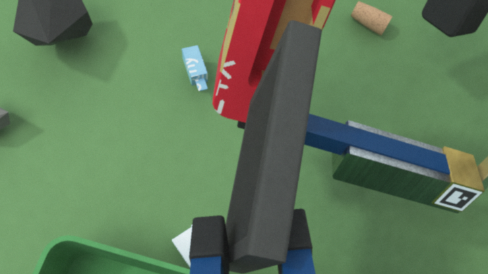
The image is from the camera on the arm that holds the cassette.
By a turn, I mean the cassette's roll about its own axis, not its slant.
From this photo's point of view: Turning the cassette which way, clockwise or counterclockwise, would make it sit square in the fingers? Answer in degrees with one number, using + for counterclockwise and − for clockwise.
14.7
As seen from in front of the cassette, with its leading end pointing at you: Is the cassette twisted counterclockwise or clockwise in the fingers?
Counterclockwise
